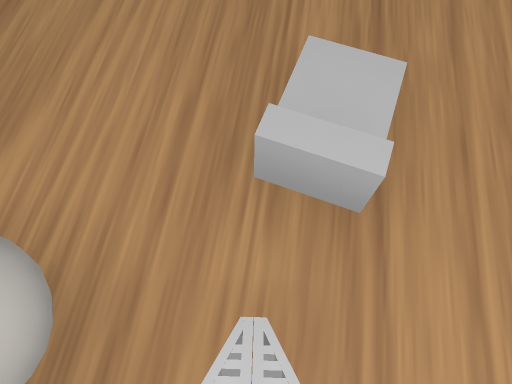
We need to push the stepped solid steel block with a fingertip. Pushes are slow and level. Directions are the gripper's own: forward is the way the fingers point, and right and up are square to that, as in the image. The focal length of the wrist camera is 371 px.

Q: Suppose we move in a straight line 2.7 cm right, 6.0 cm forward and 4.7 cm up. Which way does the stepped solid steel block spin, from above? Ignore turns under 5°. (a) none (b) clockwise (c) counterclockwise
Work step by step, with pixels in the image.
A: The push goes from (253, 334) to (325, 140).
In the image, it goes mostly up.
The center of mass is at (330, 123). Projected to the push's height, it's at (337, 103).
The push's line passes through the center of mass.
Pushing up, through the center of mass, slides it with almost no turn.
Answer: a
